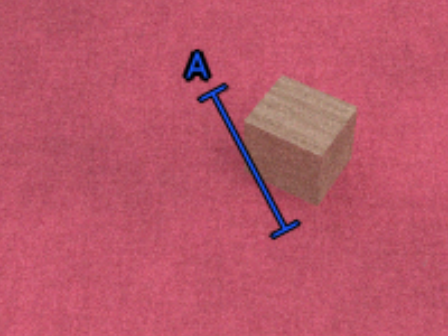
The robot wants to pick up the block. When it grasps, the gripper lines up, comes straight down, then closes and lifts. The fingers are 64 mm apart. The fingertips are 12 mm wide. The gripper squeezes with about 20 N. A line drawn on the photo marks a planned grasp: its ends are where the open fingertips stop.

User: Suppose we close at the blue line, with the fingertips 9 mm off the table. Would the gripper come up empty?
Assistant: Yes
